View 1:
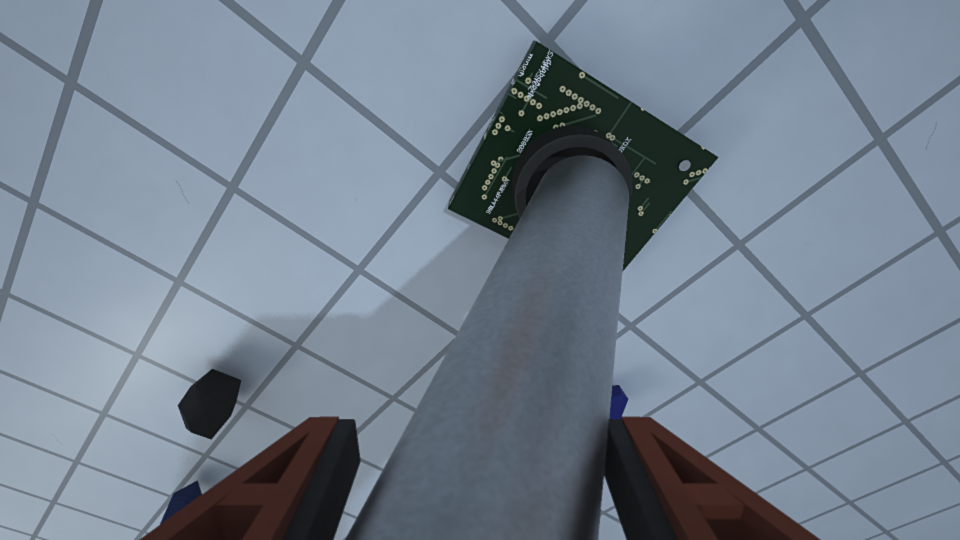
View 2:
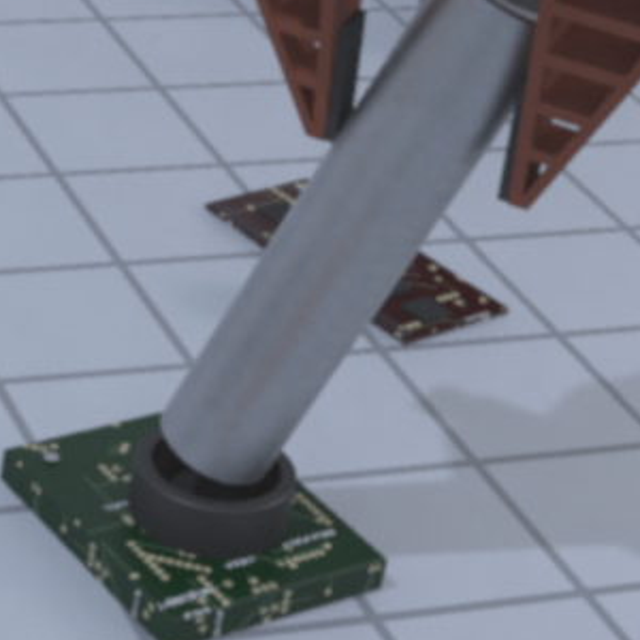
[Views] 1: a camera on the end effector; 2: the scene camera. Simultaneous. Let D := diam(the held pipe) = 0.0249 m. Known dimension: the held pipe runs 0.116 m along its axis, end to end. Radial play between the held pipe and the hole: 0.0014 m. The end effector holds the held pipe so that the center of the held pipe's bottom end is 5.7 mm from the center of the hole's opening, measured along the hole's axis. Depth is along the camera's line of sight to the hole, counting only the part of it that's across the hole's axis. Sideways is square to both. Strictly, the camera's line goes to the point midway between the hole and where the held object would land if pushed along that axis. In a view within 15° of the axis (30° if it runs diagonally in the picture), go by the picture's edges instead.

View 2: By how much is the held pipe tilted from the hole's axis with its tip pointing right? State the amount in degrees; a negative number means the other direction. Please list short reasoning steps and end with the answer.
Tip at (214, 441)
50 mm back along its center line: (333, 261)
If it were straight, that would be at (254, 228)
The difference has a component of 83.1 px right
At about 5.17 px/mm, that's 83.1 / 5.17 = 16.1 mm
Its rear end leans asin(16.1 / 50) = 19° that way, so its tip points left
Answer: -19

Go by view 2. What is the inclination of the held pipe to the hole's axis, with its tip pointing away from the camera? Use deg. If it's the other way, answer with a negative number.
+3
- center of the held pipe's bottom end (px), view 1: (581, 199)
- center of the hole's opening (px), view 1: (573, 195)
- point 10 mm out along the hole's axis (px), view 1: (580, 208)
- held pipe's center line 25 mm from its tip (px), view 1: (567, 244)
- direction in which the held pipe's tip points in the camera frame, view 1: [0.32, -0.54, 0.78]
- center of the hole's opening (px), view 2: (216, 464)
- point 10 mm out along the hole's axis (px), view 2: (224, 424)
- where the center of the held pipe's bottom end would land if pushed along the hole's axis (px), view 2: (210, 464)
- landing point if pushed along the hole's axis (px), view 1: (577, 192)
